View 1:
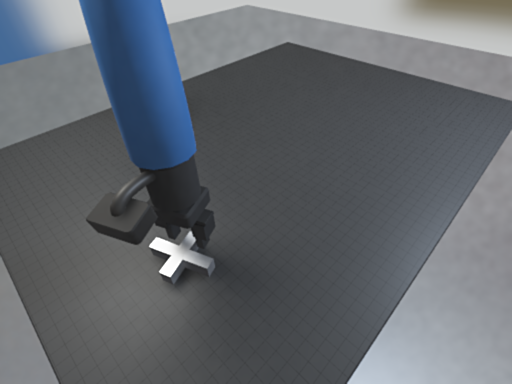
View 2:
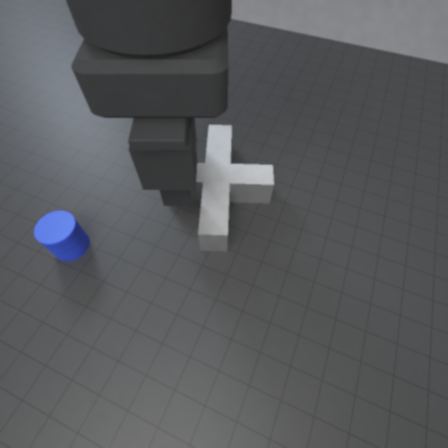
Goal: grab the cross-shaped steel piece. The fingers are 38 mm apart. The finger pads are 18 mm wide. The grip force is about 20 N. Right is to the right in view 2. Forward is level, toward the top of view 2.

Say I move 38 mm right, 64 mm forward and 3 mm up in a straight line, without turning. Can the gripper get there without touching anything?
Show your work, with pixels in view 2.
Path of the gripper's tip: [181, 170] to [235, 107]
Height above the table: 24 mm to 26 mm
Nothing is in the way.
Answer: Yes
